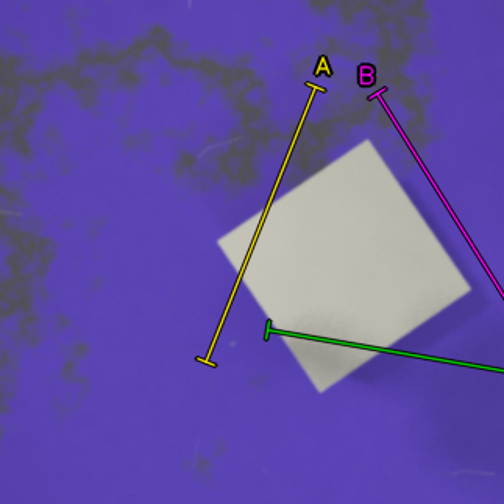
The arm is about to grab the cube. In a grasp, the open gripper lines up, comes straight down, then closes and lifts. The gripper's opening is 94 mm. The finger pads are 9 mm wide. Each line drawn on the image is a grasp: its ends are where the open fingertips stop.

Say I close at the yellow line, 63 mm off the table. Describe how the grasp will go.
The fingers miss it, and close on air.
